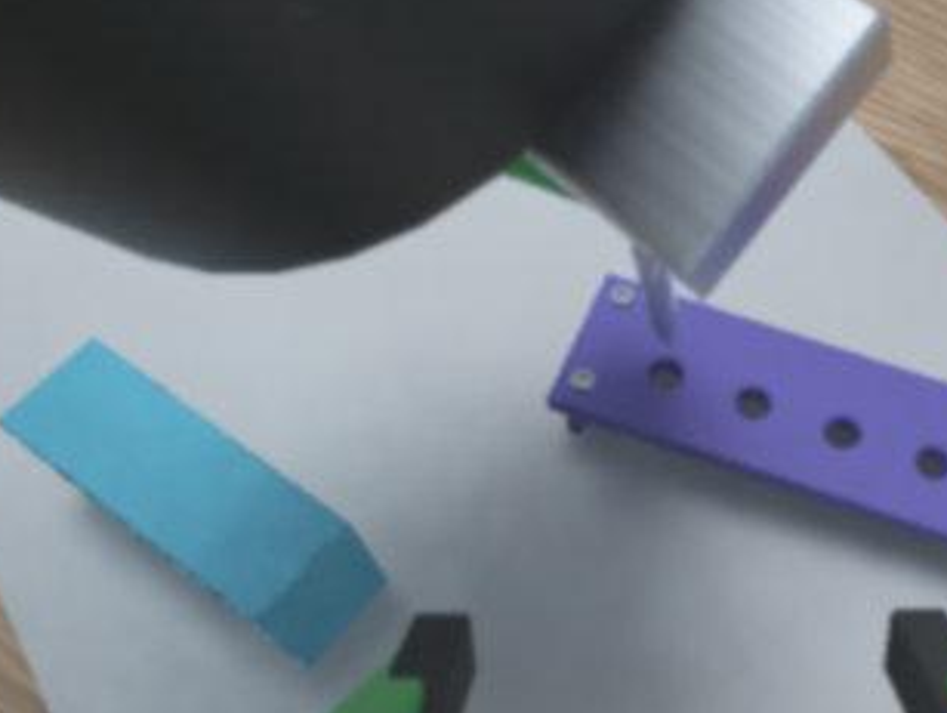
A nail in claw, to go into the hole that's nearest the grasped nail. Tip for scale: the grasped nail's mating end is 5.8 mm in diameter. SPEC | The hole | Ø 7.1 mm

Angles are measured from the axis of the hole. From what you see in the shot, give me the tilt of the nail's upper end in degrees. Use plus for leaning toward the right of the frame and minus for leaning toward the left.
-11°
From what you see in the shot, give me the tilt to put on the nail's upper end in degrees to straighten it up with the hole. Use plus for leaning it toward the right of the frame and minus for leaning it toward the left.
11°
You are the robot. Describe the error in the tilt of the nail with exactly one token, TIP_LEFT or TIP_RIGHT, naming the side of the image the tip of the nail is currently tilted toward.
TIP_RIGHT
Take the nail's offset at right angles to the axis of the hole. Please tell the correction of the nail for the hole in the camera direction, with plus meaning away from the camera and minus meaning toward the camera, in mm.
-2 mm
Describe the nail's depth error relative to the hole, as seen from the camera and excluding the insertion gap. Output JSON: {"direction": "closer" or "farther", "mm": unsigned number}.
{"direction": "farther", "mm": 2}
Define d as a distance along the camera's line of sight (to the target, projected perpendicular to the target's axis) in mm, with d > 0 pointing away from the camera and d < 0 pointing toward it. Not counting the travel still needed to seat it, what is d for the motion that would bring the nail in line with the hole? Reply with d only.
-2
